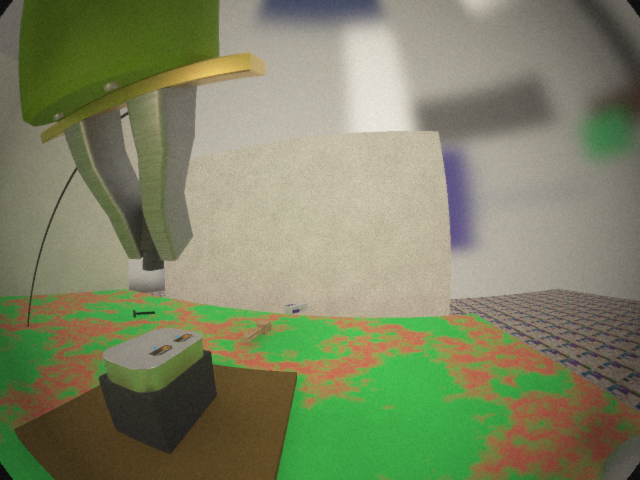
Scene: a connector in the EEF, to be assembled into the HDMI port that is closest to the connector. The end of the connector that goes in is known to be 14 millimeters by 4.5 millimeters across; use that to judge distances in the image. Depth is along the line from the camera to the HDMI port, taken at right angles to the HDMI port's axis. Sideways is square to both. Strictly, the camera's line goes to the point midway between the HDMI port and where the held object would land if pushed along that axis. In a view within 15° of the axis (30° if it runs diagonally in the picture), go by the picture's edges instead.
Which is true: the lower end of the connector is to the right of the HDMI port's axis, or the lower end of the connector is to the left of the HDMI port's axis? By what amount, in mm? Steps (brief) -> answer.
Lower end at [154, 269], HDMI port at [162, 350]
Gap along the axis ≈ 41.7 mm
Pushed straight in, it lands at [161, 350]
Its miss has a component of 1.0 px to the left
Scale that way ≈ 1.83 px/mm
Offset = 1.0 / 1.83 = 0.5 mm
So: Left, 0.5 mm
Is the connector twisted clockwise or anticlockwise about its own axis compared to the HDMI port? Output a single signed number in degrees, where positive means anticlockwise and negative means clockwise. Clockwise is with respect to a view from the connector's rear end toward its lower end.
0
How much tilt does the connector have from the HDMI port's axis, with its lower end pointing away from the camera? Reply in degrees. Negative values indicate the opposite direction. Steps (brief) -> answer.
If it were straight, the connector would be seen about 87° from end-on
It's seen about 81° from end-on
Its rear end leans 87 - 81 = 6° nearer to the camera, so its lower end points further from the camera
So: 6
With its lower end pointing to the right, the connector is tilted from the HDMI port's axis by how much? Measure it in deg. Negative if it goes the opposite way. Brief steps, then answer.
Lower end at [154, 269]
10 mm back along its center line: [155, 248]
If it were straight, that would be at [154, 248]
The difference has a component of 0.6 px to the right
At about 1.92 px/mm, that's 0.6 / 1.92 = 0.3 mm
Its rear end leans asin(0.3 / 10) = 2° that way, so its lower end points to the left
So: -2
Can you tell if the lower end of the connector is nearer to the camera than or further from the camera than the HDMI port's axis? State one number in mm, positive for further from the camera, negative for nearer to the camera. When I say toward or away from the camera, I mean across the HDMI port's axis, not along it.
-0.7
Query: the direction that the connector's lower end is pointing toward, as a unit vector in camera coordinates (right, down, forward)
[-0.09, 1.00, -0.01]
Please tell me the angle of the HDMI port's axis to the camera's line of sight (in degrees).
69°
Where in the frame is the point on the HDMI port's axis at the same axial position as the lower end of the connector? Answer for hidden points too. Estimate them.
[155, 269]
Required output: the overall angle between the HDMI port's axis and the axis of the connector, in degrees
7°
